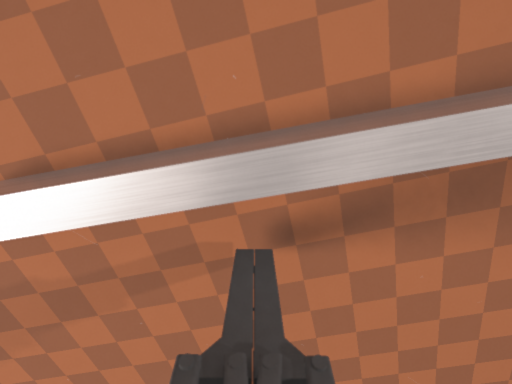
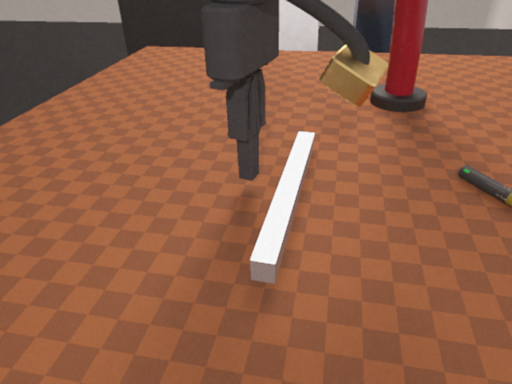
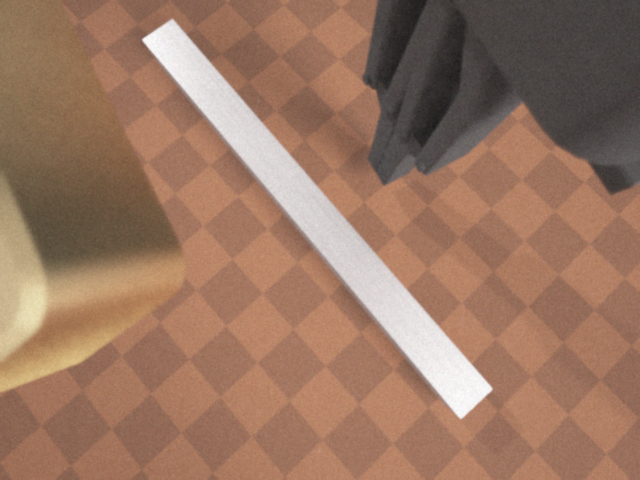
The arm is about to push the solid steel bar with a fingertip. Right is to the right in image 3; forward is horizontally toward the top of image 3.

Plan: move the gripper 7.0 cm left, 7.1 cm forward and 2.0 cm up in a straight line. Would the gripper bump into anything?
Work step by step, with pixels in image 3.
Path of the gripper's tip: (388, 165) to (258, 21)
Height above the table: 1.5 cm to 3.5 cm
Nothing is in the way.
Answer: No.
